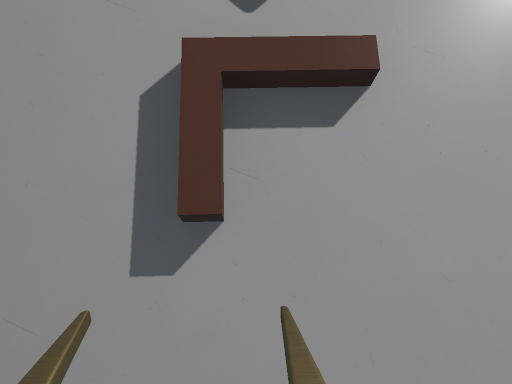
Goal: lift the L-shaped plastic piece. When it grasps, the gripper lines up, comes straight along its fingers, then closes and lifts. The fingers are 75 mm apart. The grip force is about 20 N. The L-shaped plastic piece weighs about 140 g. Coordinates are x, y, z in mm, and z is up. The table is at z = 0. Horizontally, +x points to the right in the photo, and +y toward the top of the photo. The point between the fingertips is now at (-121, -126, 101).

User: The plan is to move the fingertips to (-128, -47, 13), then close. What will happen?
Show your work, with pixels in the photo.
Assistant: Open fingertips: (145, 186) and (258, 184)
Their height above the table: 13 mm
Way in: clear.
The fingers overlap it by 16 mm from their tips.
Width at the pads: 27 mm
Once gripped, the pads press on it head-on.
Weight: about 140 g
Center of mass: (248, 96)
The pads can hold that.
Answer: It's held firmly, and lifts cleanly.

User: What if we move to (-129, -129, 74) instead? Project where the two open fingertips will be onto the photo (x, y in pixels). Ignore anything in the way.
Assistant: (96, 320) and (259, 316)

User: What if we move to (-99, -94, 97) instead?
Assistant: (156, 236) and (330, 233)

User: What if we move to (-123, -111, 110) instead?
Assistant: (81, 276) and (276, 272)
